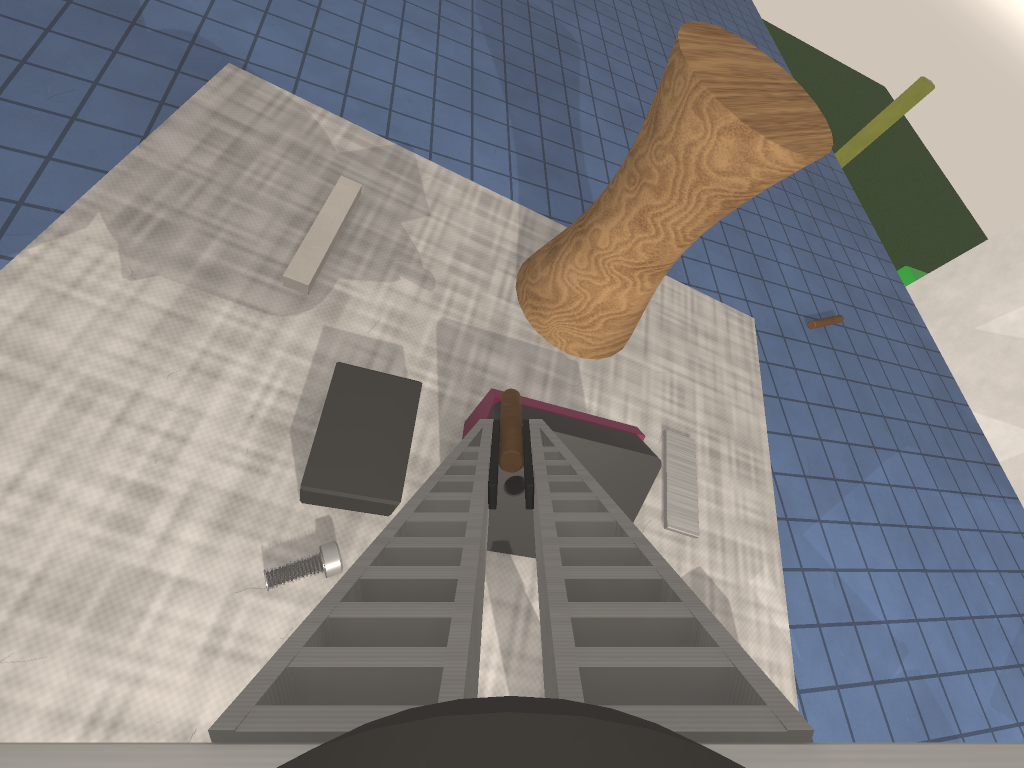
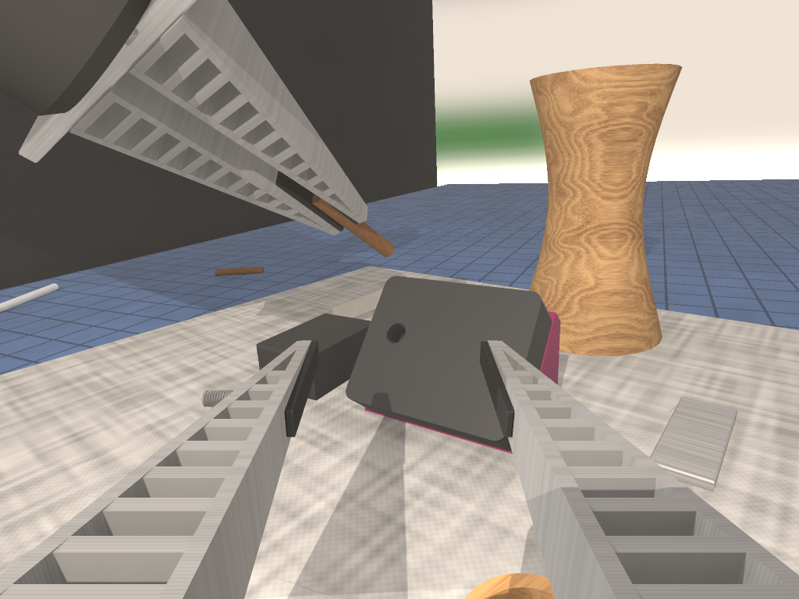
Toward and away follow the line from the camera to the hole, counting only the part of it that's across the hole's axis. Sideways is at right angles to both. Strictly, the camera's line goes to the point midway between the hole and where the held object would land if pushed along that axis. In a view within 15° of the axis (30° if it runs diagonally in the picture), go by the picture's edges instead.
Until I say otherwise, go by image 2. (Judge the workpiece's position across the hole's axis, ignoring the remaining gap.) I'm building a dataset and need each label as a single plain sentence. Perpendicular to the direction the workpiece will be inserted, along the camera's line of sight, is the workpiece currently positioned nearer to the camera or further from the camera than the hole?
It is positioned further from the camera.

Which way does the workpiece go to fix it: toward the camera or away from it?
Toward the camera, 32.5 mm.

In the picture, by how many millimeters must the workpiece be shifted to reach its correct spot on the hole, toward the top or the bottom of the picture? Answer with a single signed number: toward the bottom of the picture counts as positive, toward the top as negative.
+24.3 mm

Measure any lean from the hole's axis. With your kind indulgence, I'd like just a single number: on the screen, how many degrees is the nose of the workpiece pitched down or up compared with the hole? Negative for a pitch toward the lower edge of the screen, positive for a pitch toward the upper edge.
+7°

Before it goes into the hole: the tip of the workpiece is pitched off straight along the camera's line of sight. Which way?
Toward the lens
